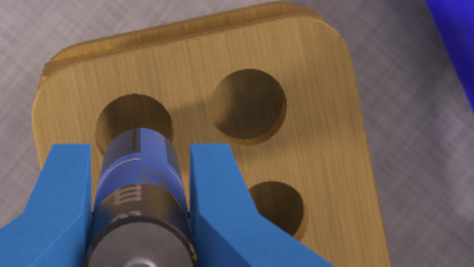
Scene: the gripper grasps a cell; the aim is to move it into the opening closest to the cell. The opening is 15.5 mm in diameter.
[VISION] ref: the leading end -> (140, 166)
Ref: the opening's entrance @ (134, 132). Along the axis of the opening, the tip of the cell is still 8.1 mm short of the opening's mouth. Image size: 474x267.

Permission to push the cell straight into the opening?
No. Tilt the cell's rear end 2 deg right and 8 deg farther from the camera, pivoting on its leading end. Move the cell 3.6 mm closer to the camera. Then guide it straight in.
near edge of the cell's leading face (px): (134, 128)
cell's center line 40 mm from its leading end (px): (140, 246)
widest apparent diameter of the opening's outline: 79 px
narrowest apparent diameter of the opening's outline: 76 px
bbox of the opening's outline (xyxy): [95, 93, 173, 171]
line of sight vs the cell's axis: 14 deg
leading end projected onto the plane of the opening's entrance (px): (137, 150)
